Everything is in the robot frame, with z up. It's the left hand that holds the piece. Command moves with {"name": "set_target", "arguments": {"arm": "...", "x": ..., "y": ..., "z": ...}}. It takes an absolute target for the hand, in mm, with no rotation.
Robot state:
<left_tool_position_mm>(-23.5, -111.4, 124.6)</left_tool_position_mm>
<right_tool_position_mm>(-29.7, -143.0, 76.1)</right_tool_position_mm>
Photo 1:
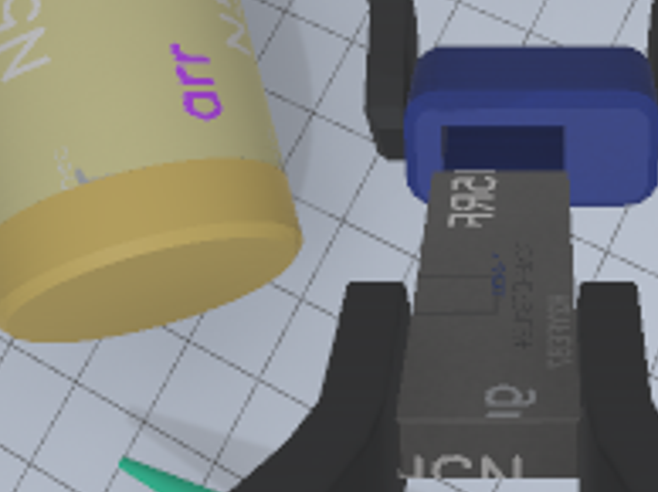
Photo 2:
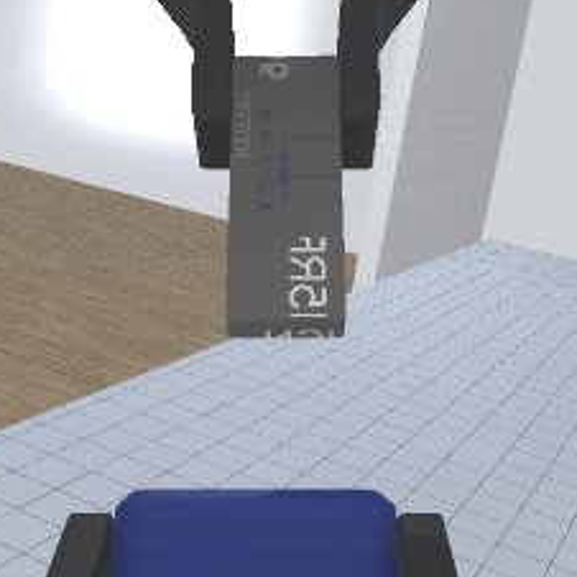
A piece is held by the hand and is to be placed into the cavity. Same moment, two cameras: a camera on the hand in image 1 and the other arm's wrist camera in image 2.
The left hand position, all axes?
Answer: (-23.5, -111.4, 124.6)
